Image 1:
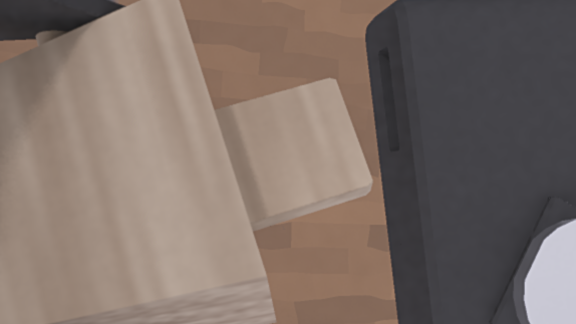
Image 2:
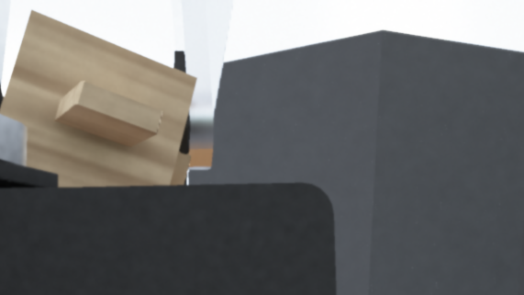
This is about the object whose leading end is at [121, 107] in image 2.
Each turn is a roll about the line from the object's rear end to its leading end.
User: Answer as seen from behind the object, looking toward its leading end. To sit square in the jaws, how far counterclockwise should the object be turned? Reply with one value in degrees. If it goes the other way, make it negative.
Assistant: -17

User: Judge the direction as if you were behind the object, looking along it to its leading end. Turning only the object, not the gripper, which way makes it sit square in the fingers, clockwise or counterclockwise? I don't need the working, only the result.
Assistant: Clockwise
